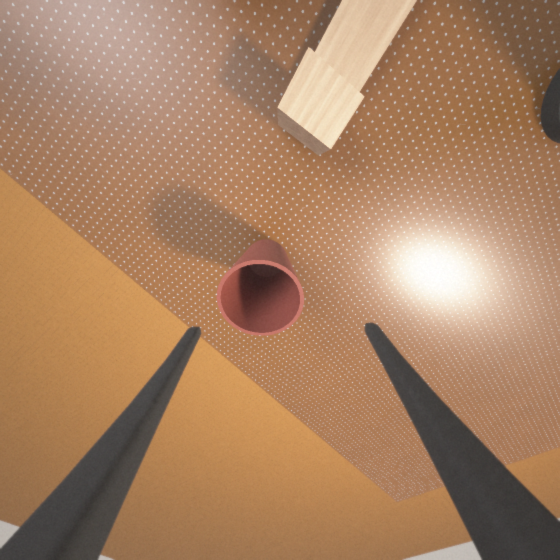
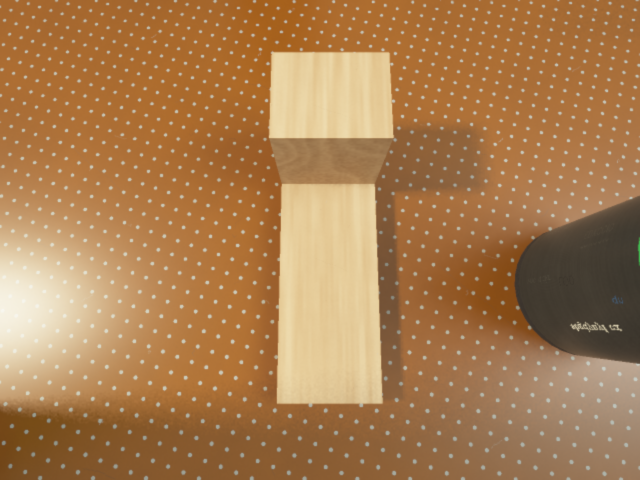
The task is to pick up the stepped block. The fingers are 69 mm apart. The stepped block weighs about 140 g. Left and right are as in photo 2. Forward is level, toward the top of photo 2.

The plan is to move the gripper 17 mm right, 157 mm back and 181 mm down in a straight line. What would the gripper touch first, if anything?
The stepped block
